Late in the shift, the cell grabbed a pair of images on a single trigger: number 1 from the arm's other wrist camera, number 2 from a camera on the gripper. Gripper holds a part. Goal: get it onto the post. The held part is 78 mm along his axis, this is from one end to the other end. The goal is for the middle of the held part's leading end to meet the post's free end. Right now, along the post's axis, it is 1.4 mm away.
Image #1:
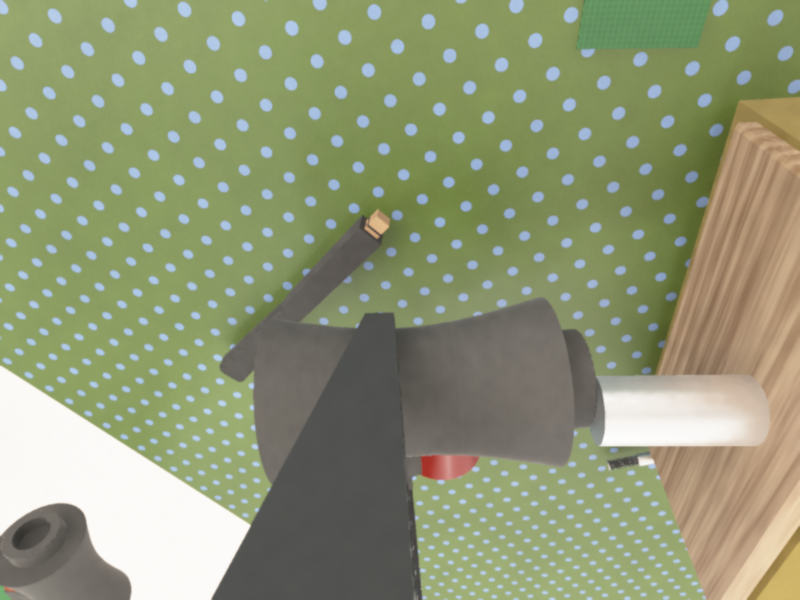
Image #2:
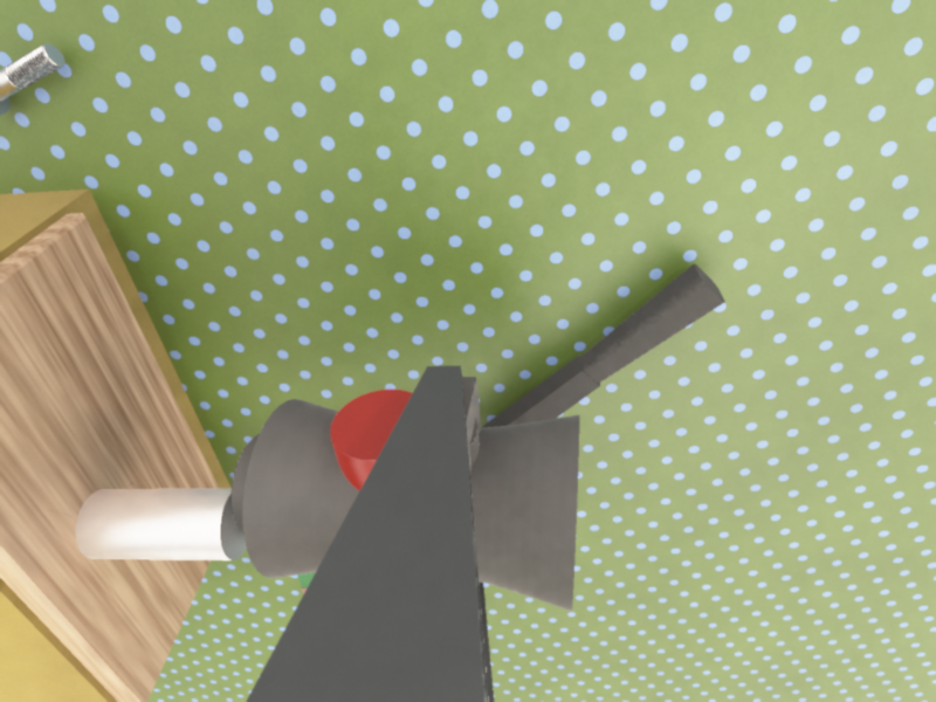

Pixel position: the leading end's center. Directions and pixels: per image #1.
(579, 377)
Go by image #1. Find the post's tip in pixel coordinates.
(595, 410)
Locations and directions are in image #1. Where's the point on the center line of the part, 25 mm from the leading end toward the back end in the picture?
(482, 385)
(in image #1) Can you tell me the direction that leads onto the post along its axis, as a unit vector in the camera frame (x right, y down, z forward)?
[0.99, -0.03, -0.10]
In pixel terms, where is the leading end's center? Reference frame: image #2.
(258, 483)
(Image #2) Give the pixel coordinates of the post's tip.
(237, 523)
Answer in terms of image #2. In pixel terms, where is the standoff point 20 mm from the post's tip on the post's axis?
(319, 523)
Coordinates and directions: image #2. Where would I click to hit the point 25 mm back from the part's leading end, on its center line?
(353, 491)
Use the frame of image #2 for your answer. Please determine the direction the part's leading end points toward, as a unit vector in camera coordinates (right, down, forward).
[-0.98, -0.04, 0.17]
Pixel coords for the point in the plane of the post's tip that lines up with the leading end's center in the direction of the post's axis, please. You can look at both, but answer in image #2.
(253, 483)
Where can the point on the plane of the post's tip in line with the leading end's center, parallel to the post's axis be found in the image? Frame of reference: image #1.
(584, 377)
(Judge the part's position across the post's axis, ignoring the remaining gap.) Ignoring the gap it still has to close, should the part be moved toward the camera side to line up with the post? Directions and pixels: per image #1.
Yes
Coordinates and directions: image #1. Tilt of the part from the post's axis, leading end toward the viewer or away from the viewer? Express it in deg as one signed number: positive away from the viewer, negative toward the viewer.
+4
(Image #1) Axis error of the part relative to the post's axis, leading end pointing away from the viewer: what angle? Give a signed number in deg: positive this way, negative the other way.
+4
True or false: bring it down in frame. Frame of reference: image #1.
True
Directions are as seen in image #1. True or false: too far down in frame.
False
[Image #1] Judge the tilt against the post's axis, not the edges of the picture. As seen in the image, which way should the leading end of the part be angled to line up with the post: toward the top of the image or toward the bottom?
bottom
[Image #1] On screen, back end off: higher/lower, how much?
Lower, 4°
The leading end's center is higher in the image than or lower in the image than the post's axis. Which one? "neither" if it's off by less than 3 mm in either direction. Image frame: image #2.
higher
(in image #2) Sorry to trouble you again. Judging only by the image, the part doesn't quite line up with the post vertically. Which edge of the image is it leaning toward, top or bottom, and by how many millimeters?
Top, 9 mm
